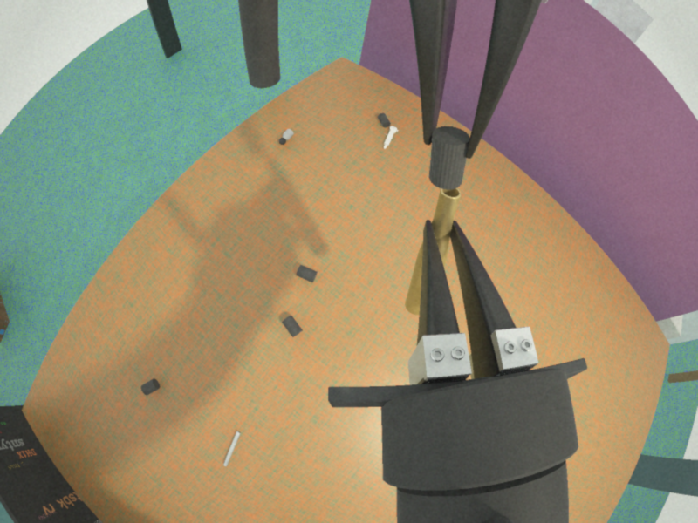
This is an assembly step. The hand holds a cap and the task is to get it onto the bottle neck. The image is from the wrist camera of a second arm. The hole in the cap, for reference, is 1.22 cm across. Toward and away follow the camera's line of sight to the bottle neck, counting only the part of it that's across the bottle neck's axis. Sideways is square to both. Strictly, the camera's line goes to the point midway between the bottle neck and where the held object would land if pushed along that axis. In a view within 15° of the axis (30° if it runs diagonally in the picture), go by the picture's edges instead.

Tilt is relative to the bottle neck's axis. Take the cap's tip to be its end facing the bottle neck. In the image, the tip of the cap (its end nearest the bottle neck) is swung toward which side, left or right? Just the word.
right

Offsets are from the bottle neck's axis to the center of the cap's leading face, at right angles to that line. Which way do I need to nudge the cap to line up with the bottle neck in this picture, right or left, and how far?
Right, 4 mm

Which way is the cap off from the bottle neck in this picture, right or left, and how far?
Left, 4 mm

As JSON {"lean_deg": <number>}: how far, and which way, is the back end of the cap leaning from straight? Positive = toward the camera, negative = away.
{"lean_deg": 6}

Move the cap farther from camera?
Yes

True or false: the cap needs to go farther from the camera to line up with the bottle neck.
True

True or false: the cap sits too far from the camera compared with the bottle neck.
False
